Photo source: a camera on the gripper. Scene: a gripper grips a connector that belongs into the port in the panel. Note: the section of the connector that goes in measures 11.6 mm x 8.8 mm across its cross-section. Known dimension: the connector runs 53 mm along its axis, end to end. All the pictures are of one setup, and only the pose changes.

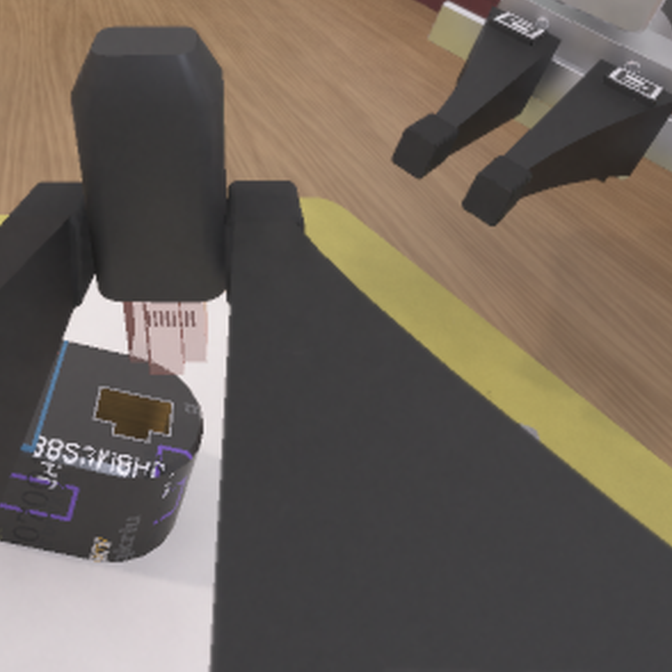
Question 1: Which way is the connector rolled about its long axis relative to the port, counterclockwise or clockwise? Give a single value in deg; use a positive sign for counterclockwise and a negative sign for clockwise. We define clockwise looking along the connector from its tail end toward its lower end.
0
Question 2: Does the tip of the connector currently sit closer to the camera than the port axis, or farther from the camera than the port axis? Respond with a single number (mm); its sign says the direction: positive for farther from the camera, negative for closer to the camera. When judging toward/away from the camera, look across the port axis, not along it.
-1.2
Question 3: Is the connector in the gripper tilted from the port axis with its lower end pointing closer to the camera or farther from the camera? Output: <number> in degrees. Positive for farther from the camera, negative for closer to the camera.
15

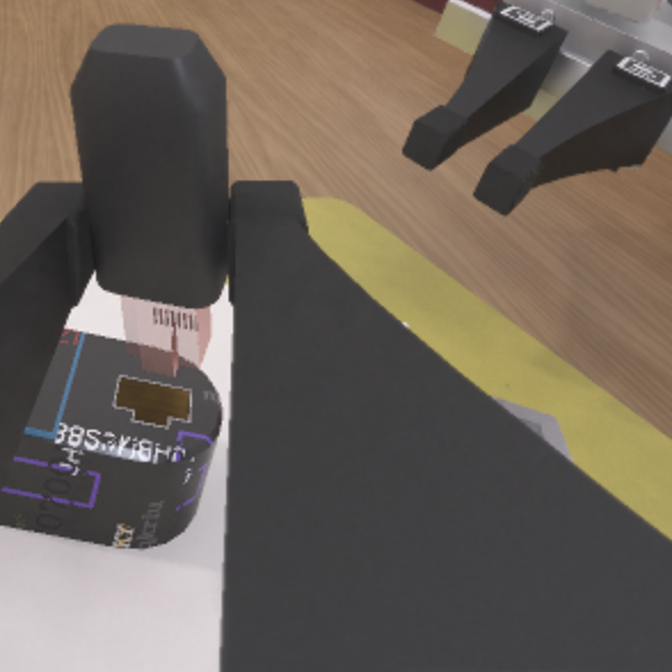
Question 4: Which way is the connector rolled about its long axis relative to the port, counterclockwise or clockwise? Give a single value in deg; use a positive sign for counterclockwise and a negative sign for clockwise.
-14
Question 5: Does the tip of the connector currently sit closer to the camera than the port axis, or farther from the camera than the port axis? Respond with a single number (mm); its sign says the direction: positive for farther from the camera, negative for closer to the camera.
-2.7
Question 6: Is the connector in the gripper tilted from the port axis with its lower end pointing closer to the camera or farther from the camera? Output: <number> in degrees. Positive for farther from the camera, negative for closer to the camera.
15

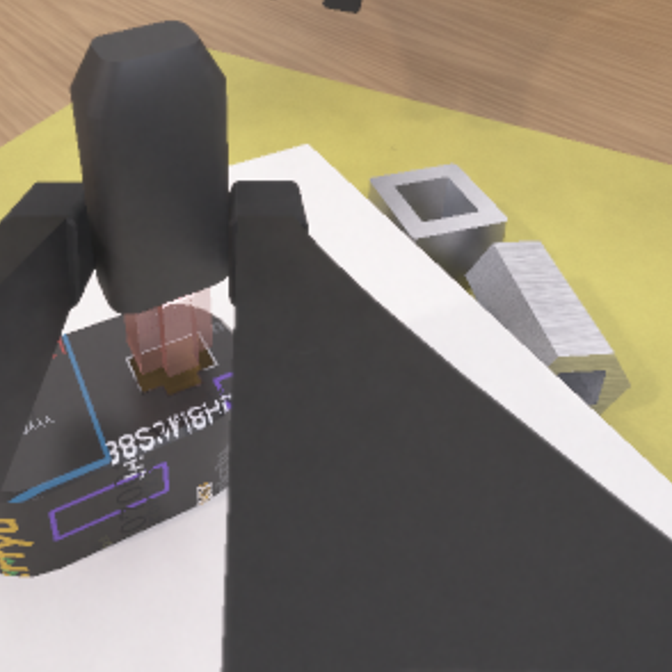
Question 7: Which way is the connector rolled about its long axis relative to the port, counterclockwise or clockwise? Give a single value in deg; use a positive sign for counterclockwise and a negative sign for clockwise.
1
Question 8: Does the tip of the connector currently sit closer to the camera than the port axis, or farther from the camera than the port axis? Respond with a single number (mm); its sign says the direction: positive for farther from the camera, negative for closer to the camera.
0.1
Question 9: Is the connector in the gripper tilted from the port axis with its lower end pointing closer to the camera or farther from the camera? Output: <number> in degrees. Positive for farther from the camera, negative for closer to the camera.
2
